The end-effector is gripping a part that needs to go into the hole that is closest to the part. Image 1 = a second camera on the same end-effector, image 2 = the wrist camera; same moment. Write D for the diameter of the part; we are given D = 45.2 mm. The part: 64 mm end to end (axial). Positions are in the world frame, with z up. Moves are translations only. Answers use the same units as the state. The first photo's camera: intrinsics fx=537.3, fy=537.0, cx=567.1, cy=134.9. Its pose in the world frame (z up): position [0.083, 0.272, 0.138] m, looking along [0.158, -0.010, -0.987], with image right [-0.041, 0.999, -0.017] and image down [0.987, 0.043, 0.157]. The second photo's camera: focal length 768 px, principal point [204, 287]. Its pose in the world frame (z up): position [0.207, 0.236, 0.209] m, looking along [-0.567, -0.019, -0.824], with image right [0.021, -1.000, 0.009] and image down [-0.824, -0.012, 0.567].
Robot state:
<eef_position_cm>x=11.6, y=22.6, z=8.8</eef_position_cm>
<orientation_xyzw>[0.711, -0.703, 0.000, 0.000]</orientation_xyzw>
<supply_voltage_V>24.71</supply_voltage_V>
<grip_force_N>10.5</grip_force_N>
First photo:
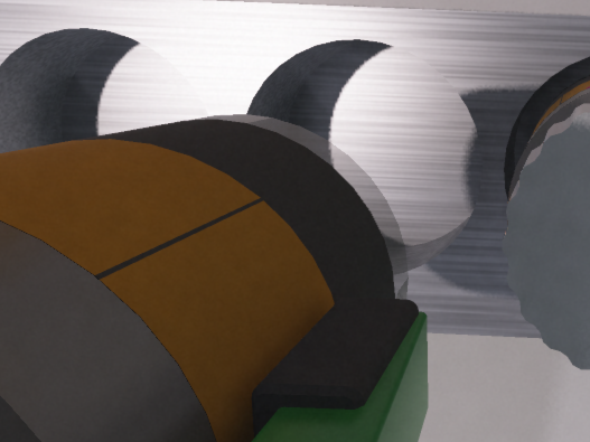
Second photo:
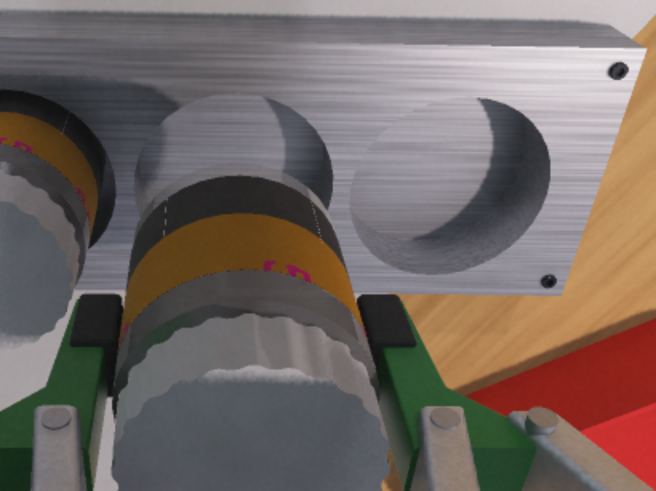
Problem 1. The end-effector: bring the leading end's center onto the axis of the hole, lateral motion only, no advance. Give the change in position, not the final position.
x=-0.6, y=-0.2, z=0.0

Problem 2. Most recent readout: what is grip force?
10.5 N
